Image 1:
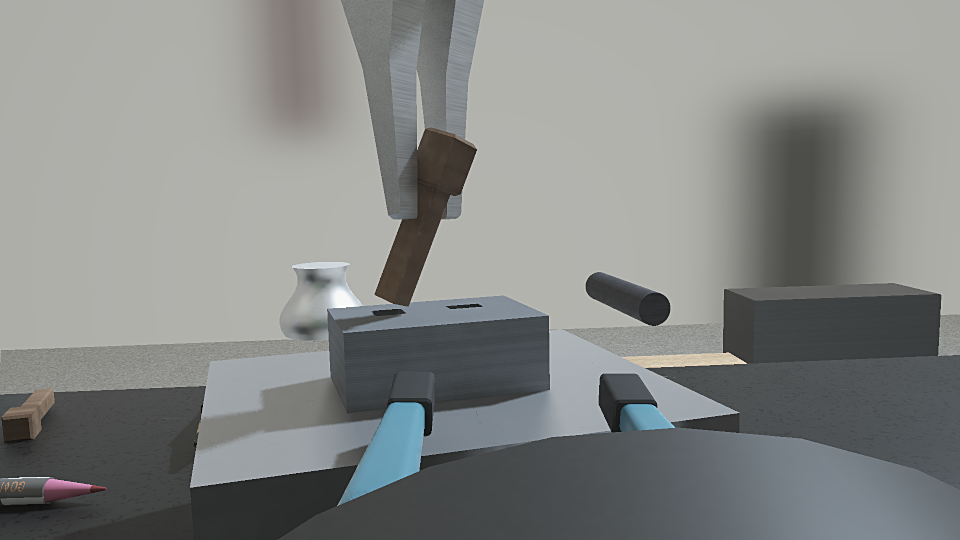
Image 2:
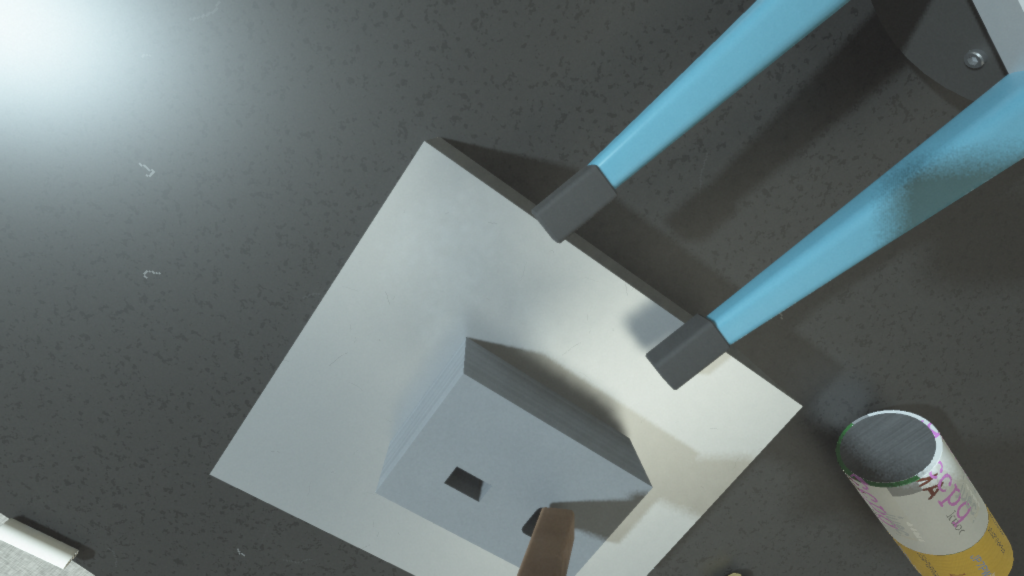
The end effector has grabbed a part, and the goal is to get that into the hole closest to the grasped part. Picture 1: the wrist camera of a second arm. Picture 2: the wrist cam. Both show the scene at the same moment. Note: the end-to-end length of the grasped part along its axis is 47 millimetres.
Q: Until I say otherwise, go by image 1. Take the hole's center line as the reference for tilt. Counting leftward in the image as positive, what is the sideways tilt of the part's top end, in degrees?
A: -22°

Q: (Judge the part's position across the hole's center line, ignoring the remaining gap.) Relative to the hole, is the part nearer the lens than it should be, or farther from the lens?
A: Nearer

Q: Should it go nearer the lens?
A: No

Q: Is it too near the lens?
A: Yes

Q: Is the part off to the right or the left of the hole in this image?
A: The right

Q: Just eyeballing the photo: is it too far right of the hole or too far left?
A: It's too far right.

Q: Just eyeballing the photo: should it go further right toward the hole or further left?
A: It should go further left.
